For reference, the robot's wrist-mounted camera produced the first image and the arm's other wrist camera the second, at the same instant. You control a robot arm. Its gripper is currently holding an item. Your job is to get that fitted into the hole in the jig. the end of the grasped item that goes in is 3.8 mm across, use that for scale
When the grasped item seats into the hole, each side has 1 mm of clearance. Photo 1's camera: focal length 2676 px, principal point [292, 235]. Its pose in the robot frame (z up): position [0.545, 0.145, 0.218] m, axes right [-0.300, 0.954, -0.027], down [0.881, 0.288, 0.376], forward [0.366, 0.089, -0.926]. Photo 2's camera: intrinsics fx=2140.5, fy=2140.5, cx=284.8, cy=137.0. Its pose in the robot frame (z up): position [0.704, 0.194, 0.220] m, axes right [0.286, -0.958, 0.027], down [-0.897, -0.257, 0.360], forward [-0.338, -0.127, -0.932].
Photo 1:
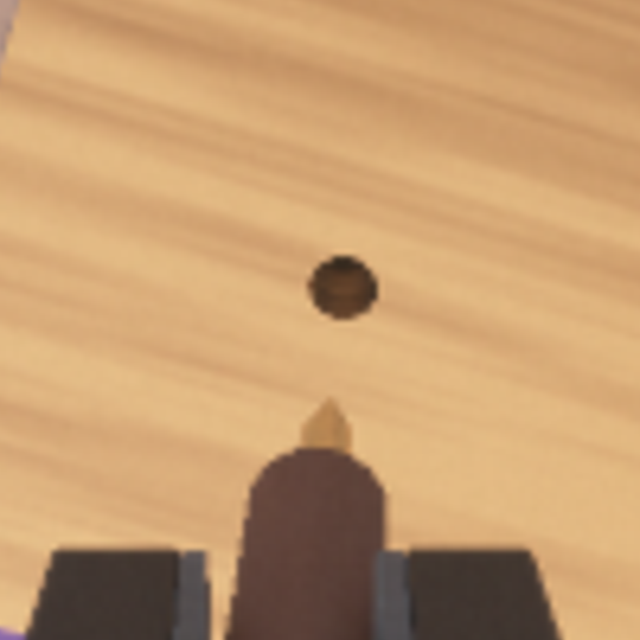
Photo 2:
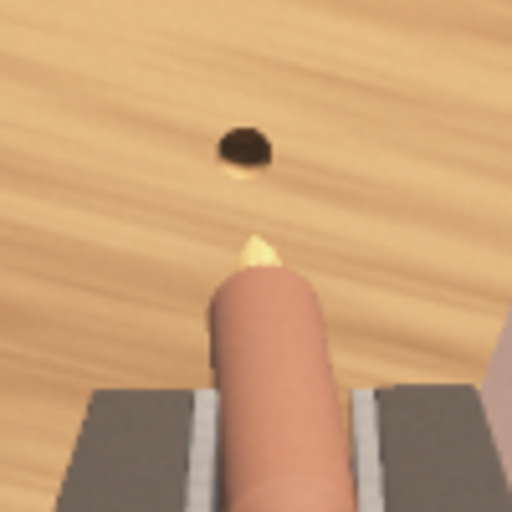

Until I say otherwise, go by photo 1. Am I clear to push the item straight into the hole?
No. Tilt the item's back end 2.2 degrees to the right, pivoting on its tip. Shift the item 0.7 mm to the right. Then push it straight in.
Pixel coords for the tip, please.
[330, 401]
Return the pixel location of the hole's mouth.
[343, 288]
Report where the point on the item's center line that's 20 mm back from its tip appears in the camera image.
[315, 531]
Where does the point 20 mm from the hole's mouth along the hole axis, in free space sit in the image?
[340, 393]
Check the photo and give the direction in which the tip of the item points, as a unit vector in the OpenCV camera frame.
[0.06, -0.39, 0.92]
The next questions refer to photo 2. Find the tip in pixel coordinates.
[254, 238]
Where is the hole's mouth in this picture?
[244, 153]
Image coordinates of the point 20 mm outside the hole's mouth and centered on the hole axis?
[246, 232]
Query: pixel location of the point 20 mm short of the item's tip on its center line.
[266, 332]
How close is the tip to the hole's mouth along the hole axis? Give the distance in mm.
21.5 mm
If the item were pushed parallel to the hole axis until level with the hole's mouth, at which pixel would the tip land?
[251, 153]
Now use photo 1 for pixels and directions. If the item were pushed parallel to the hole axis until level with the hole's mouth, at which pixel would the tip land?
[334, 287]
